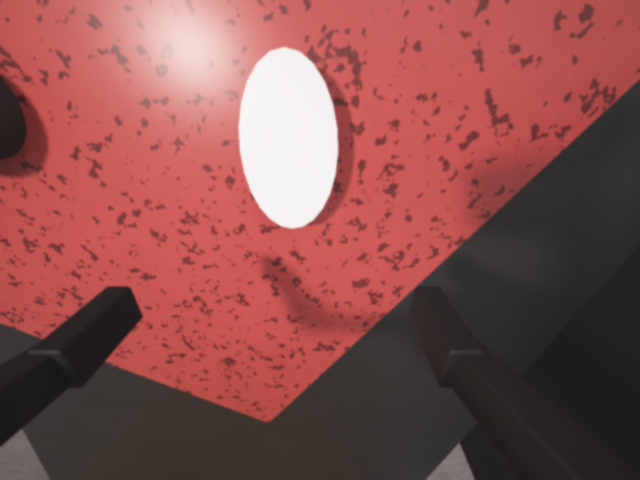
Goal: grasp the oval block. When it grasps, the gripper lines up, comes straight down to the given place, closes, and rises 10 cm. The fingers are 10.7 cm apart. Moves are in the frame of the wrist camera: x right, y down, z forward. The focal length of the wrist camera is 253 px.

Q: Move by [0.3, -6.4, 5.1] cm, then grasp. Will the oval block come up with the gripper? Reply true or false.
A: true
